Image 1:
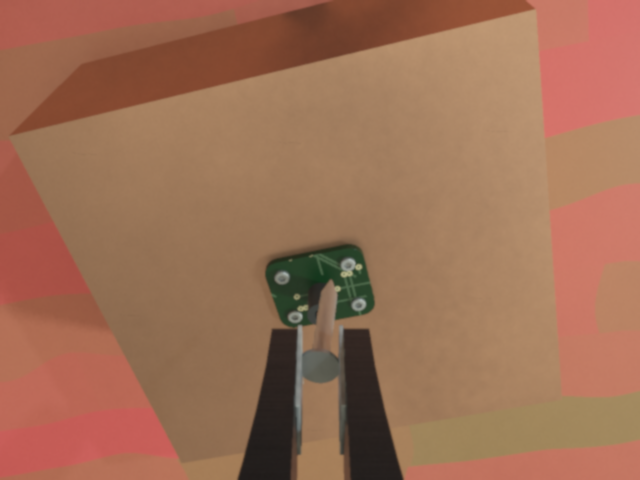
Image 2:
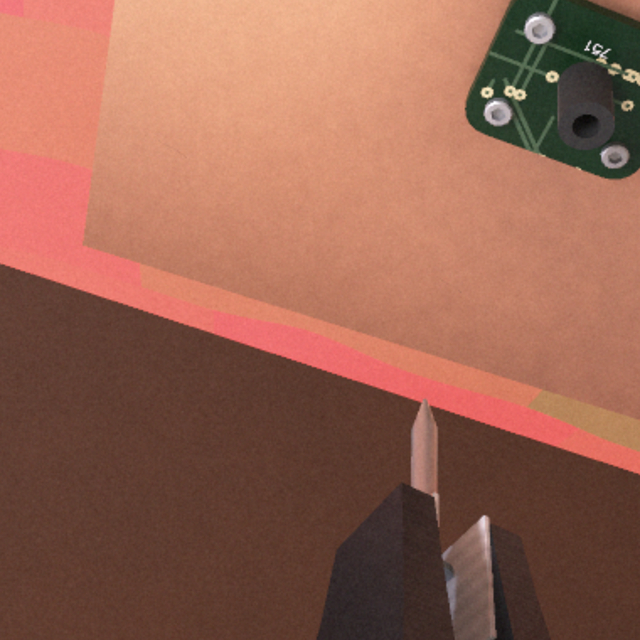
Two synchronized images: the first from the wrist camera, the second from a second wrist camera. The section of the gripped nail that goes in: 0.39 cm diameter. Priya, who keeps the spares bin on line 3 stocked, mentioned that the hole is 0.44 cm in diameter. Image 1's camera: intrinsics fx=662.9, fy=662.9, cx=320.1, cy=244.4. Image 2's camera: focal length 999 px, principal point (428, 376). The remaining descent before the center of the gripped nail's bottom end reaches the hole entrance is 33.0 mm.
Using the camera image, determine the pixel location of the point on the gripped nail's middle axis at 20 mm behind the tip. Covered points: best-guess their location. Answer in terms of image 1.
(323, 333)

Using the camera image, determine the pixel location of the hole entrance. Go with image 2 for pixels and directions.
(586, 126)

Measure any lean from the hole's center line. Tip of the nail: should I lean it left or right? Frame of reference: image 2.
Right.

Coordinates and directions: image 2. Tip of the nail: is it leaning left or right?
Left.

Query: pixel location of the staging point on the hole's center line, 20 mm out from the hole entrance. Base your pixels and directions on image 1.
(321, 358)

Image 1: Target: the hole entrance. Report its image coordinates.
(321, 315)

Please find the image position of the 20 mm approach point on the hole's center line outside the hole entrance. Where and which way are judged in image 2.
(588, 207)

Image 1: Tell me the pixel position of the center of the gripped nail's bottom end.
(331, 280)

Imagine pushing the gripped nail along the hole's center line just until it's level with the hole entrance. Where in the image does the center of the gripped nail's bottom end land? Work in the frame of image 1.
(329, 213)

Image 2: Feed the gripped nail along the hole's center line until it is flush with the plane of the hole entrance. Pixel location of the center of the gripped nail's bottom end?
(441, 259)

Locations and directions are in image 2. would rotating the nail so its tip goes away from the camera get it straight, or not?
yes

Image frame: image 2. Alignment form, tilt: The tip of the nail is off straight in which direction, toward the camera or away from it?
The tip is off straight by 3° toward the camera.

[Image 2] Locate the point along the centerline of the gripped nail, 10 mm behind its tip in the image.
(424, 451)

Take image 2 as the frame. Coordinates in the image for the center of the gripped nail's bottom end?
(425, 399)

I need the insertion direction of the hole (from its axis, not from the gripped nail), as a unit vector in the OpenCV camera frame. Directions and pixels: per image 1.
[0.00, -0.53, 0.85]

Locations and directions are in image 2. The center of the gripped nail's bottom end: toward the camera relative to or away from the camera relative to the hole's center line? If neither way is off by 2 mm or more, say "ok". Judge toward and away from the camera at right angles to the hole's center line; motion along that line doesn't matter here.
Away

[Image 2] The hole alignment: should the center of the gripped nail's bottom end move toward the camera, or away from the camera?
Toward

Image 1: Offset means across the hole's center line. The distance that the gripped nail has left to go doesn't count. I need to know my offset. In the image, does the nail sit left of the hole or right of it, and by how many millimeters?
Right of it, 3 mm

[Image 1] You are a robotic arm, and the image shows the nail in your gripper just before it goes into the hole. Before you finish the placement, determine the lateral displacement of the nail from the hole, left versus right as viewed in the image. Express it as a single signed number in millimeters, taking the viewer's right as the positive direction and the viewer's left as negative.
+3 mm

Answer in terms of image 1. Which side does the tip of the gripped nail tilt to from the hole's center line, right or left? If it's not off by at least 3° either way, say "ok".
Right

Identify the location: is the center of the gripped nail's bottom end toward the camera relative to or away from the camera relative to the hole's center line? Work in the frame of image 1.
Toward

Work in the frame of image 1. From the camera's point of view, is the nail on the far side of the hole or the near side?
The near side
